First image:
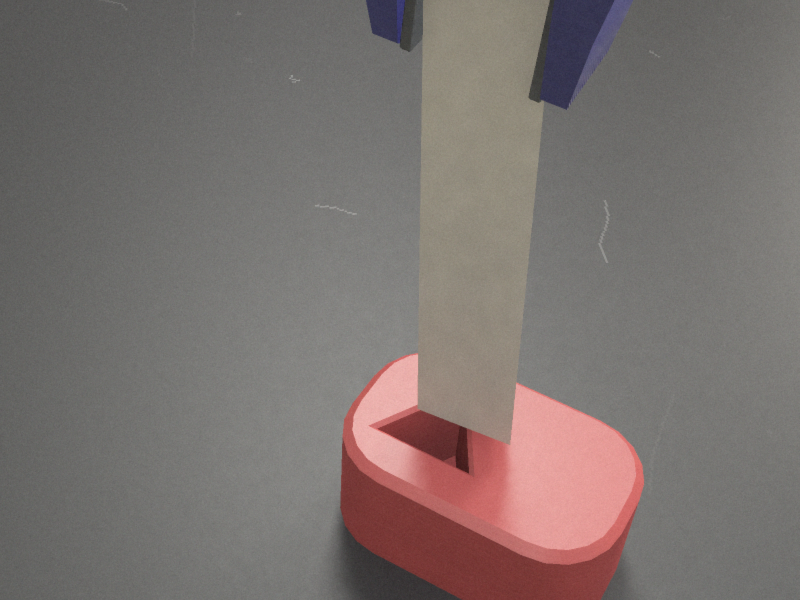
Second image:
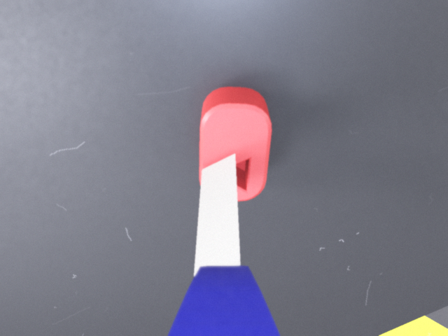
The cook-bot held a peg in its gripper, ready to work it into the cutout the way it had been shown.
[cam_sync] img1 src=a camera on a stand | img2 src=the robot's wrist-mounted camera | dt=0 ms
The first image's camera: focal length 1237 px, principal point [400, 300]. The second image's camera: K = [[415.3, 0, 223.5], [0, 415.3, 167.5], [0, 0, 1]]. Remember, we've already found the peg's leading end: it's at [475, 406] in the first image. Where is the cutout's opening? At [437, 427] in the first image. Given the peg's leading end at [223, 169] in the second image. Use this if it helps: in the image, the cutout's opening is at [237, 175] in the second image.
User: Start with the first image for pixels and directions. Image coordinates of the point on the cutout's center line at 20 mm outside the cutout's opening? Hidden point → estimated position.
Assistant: [446, 350]
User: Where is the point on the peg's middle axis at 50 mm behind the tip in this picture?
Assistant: [490, 181]
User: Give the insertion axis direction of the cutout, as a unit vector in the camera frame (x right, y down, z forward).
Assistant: [-0.05, 0.69, 0.72]
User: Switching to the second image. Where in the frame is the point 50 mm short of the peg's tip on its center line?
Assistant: [224, 246]
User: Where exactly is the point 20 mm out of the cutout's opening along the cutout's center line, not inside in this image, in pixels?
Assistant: [238, 199]
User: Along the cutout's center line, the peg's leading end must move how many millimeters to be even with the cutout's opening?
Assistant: 1.6 mm
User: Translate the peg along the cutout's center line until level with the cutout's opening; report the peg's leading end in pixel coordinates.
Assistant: [223, 167]
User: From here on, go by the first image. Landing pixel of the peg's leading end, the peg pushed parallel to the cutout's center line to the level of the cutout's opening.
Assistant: [474, 412]
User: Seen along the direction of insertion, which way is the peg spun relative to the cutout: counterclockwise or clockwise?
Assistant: It's spun counterclockwise.
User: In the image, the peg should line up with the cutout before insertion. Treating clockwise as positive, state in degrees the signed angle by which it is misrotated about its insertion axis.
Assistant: -2°
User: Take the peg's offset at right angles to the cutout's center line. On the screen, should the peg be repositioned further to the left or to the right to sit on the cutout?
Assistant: It should be repositioned further to the left.
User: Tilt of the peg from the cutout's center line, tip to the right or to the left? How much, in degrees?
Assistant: right, 3°
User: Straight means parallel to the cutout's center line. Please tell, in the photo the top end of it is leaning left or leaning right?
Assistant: left
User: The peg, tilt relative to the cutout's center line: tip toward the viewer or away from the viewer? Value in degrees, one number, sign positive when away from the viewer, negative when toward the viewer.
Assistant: -1
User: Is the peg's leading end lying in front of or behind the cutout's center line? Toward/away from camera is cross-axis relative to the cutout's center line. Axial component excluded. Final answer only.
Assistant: behind
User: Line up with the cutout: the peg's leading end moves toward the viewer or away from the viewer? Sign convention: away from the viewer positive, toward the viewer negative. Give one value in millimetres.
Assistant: -4.5
